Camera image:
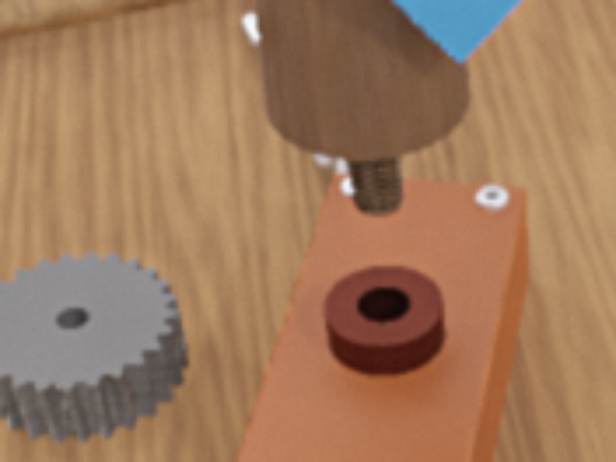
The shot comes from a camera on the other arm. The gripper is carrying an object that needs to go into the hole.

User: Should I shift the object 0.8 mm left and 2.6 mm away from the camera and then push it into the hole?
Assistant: No. That move goes the wrong way. Shift the object 0.8 mm left and 2.6 mm towards the camera. Then slide it straight in.

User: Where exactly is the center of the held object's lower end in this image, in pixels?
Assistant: [378, 201]

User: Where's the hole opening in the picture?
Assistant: [383, 304]

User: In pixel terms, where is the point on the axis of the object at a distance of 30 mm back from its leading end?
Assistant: [361, 33]

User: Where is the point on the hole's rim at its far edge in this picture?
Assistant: [381, 286]

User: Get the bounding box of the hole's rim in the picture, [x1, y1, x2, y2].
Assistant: [356, 286, 411, 322]

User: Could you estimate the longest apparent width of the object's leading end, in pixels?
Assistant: 50 px

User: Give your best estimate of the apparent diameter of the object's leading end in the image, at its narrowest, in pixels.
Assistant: 31 px

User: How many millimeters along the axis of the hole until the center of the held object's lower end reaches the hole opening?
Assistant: 18.9 mm

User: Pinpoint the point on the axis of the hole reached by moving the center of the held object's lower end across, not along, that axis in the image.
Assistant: [374, 212]

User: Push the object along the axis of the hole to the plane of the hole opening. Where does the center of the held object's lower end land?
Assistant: [387, 293]
